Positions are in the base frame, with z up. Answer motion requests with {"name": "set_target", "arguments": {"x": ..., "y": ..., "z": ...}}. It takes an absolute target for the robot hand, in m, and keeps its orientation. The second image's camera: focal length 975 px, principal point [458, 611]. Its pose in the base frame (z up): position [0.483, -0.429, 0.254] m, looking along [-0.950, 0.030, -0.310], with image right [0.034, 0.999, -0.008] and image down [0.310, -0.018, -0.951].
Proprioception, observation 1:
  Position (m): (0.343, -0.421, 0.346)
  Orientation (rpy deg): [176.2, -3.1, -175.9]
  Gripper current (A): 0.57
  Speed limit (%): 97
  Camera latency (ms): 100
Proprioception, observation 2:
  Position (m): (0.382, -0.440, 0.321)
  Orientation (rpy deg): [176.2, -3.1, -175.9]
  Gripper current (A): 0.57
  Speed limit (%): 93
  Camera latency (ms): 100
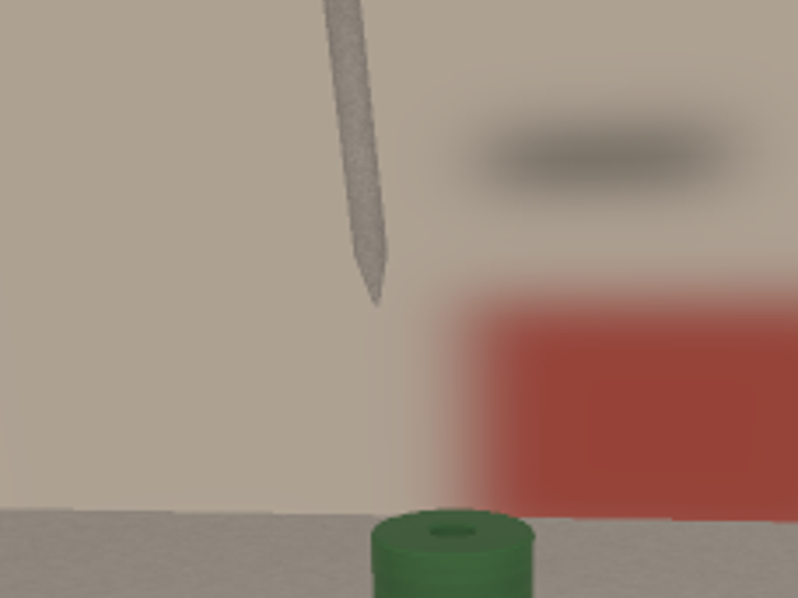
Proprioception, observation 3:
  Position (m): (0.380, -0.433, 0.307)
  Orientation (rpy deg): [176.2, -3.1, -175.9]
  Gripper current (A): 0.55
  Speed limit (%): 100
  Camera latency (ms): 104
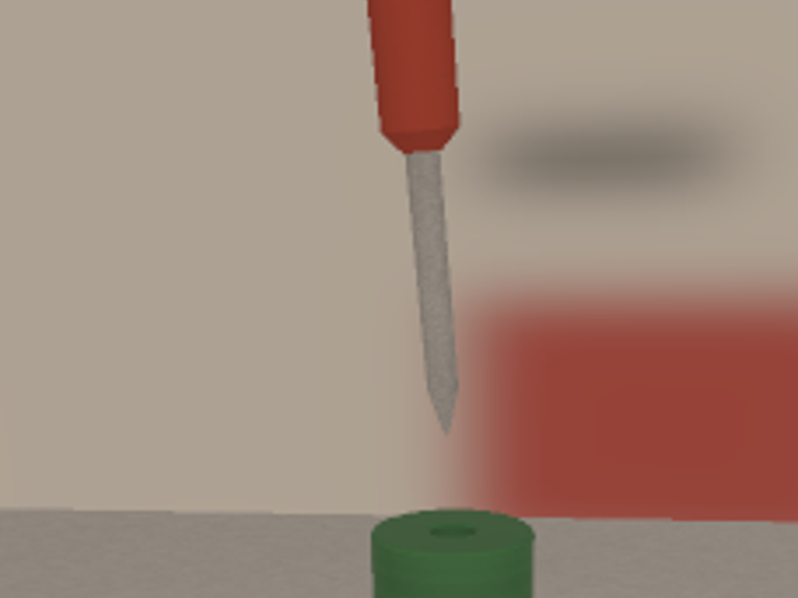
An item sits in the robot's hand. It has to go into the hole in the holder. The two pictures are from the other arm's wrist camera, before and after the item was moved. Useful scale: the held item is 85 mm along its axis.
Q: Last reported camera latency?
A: 104 ms
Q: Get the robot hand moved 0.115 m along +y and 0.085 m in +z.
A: {"name": "set_target", "arguments": {"x": 0.380, "y": -0.318, "z": 0.392}}
